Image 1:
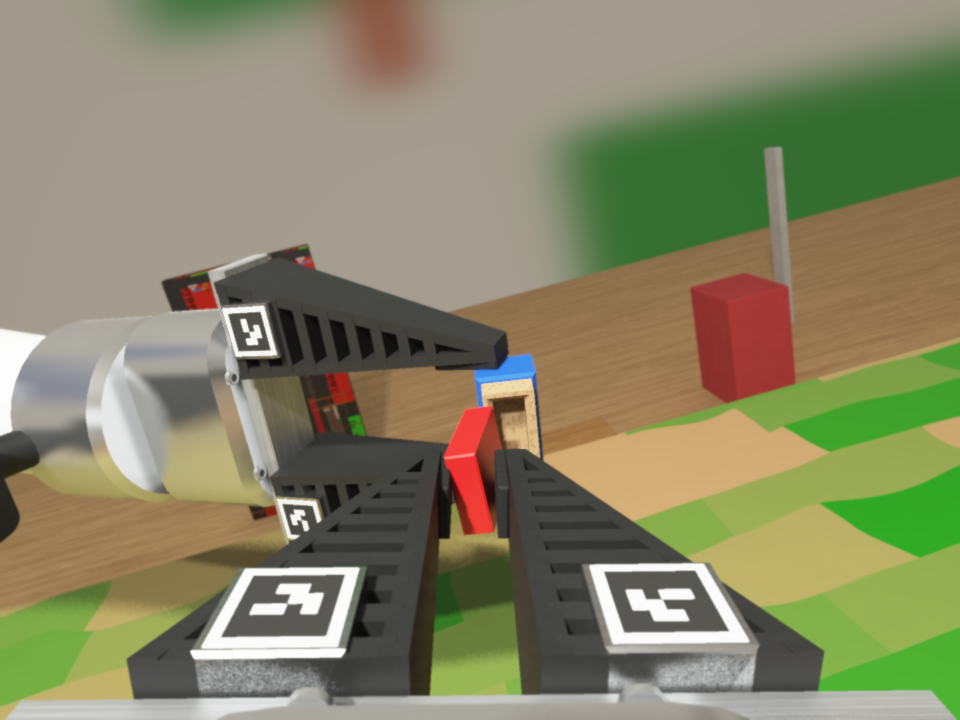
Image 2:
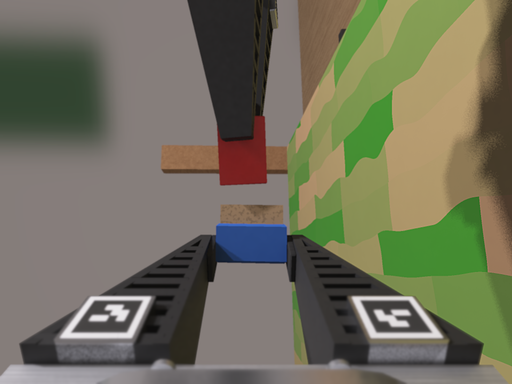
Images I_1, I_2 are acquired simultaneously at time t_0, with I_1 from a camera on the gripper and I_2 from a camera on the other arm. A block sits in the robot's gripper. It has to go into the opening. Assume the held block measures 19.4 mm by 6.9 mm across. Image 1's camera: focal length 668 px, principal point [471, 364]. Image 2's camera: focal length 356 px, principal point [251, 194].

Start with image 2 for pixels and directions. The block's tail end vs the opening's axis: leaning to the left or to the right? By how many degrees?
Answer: 3 degrees left

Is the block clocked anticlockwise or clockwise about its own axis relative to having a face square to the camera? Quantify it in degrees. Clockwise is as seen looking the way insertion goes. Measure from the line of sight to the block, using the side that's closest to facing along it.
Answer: 3 degrees anticlockwise

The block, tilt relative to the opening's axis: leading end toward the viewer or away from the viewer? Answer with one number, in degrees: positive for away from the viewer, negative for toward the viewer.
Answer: 10

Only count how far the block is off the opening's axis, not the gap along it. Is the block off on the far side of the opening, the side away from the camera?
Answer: No

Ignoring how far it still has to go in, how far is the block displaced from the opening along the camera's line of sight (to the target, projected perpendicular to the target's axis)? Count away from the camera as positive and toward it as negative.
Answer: -6.5 mm

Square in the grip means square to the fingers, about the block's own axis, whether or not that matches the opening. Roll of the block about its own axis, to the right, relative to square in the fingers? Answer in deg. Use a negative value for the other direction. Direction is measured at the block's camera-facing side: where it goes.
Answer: 12

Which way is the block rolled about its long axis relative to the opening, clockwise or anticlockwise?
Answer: Anticlockwise

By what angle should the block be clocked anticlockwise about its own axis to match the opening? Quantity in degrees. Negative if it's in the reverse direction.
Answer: -6
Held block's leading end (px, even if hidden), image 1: [487, 442]
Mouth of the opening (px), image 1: [512, 437]
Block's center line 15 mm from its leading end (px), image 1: [478, 469]
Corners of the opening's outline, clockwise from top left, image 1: [492, 403], [524, 399], [531, 469], [500, 473]
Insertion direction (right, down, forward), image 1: [-0.01, -0.35, 0.94]
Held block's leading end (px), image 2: [243, 184]
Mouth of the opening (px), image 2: [252, 205]
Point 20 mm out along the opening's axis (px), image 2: [253, 159]
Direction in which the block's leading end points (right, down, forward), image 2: [0.04, 0.99, 0.11]
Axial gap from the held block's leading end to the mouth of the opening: 8.6 mm
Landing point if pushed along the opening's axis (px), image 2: [242, 204]
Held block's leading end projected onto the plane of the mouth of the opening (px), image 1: [486, 427]

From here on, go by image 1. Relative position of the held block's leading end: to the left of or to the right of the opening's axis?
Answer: Left

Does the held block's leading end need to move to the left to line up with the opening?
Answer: No
